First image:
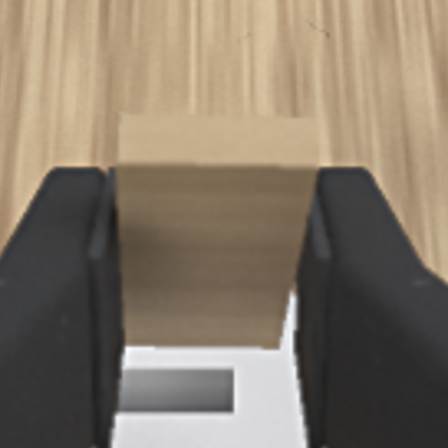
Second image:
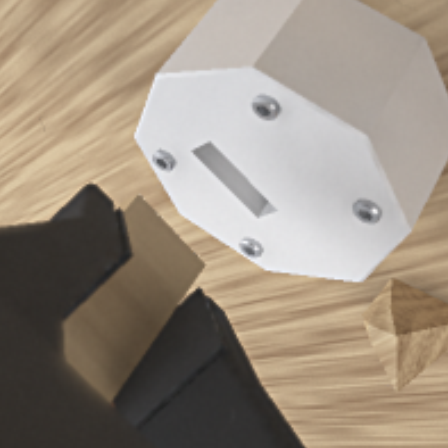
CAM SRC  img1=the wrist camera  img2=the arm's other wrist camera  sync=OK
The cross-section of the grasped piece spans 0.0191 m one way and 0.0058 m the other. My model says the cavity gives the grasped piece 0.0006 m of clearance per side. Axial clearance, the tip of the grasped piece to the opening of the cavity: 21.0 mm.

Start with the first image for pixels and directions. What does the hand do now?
Tilt the grasped piece's rear end 2 degrees away from the camera, pivoting on its tip. Shift the grasped piece 6 mm left and 1 mm away from the camera. Then slide it straight in.
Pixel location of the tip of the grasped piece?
(202, 327)
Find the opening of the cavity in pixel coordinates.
(160, 390)
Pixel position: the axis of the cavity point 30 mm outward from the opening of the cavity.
(152, 288)
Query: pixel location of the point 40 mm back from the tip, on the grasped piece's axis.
(215, 159)
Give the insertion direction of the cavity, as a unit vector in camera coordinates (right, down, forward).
[0.00, 0.51, 0.86]
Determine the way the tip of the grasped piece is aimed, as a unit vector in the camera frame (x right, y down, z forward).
[-0.04, 0.47, 0.88]
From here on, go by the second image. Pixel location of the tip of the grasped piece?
(164, 231)
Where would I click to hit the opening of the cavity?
(234, 180)
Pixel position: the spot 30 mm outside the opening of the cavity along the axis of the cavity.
(160, 288)
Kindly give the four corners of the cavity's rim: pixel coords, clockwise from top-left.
(190, 150), (209, 141), (278, 210), (257, 218)
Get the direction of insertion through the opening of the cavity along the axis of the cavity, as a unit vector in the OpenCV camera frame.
[0.56, -0.64, 0.52]
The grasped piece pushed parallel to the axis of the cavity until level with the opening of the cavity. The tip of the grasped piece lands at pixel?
(216, 159)
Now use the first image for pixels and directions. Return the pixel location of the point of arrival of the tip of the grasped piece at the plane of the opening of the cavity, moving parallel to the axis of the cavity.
(203, 395)
